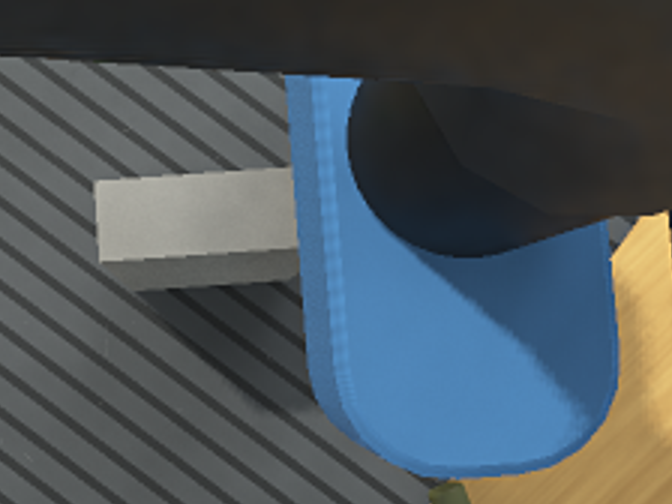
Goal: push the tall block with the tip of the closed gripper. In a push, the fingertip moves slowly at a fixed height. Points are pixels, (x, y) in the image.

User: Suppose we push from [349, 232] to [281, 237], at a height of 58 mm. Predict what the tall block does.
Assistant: It slides along with almost no turn.
